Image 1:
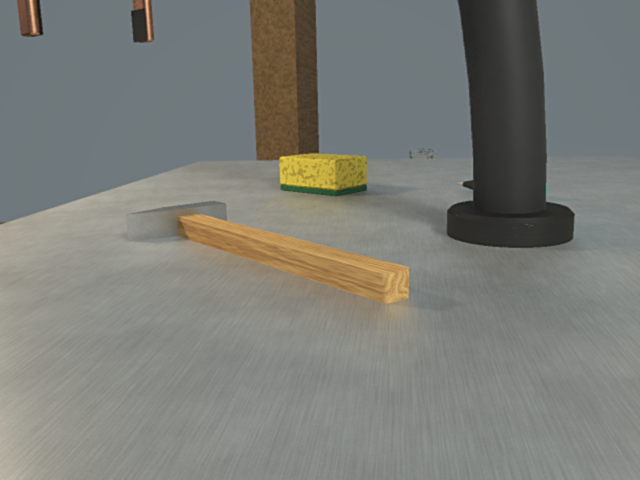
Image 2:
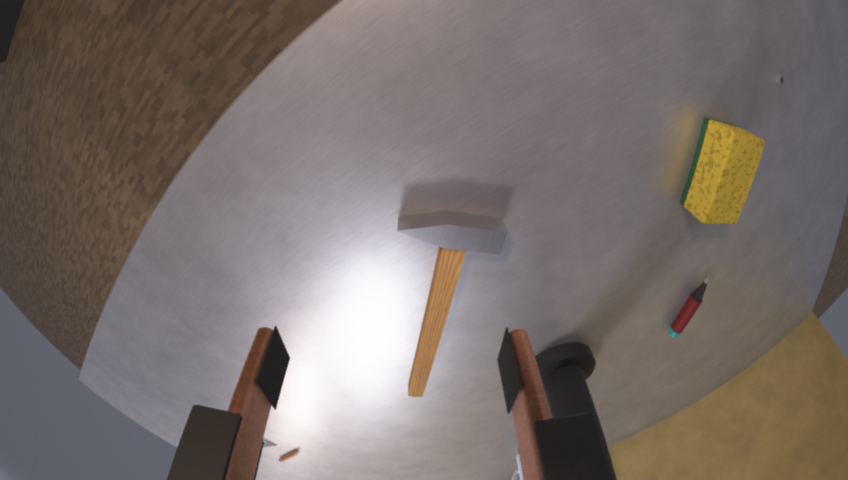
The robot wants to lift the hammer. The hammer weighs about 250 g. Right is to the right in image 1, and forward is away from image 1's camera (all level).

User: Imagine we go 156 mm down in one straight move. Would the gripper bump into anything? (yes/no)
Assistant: yes
